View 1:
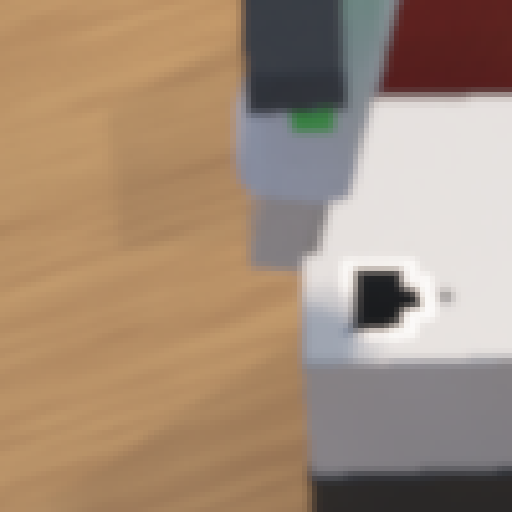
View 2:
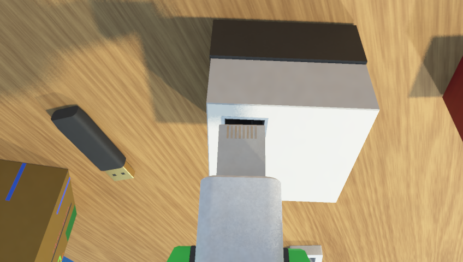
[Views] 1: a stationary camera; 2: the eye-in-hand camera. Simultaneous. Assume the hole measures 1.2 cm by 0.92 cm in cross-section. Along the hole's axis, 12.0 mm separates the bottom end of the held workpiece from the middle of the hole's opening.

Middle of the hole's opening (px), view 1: (378, 299)
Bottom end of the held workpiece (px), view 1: (274, 239)
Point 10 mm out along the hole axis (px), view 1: (375, 242)
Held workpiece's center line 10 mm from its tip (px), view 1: (287, 181)
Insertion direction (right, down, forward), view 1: [-0.03, 0.68, 0.74]
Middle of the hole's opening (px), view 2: (244, 126)
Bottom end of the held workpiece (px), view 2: (241, 130)
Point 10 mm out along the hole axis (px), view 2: (243, 153)
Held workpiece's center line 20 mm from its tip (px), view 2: (240, 205)
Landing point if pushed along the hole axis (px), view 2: (242, 97)
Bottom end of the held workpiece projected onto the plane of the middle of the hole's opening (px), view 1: (280, 308)

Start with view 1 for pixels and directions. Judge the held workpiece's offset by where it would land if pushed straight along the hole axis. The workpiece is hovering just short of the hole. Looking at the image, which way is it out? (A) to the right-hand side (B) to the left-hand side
B

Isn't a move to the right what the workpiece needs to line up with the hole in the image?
Yes

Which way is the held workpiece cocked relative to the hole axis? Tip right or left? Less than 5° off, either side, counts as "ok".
Left
